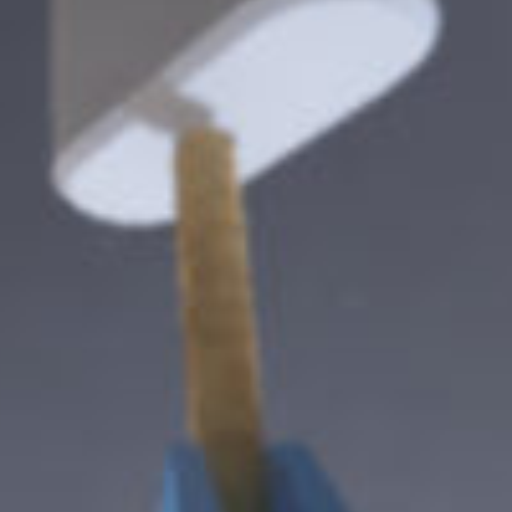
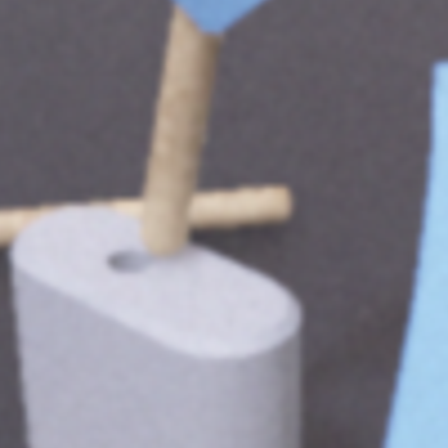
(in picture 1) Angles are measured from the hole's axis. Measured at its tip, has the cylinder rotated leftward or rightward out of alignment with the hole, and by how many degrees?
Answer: Leftward, 1.8°

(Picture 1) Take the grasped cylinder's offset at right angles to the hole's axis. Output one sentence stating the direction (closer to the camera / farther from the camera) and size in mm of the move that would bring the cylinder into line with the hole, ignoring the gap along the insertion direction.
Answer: Move it 4.2 mm farther from the camera.

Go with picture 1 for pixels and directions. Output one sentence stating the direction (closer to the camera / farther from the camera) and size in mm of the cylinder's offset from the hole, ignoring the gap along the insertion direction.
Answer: The cylinder is 4.2 mm closer to the camera.

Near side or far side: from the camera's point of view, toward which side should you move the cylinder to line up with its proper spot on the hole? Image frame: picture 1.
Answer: Far side

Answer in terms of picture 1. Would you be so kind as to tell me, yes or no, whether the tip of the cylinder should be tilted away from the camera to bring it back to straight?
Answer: No

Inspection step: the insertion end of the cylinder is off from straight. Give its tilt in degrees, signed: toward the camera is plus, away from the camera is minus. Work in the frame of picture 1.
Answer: -10.0°

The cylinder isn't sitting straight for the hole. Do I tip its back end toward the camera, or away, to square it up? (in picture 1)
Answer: Away
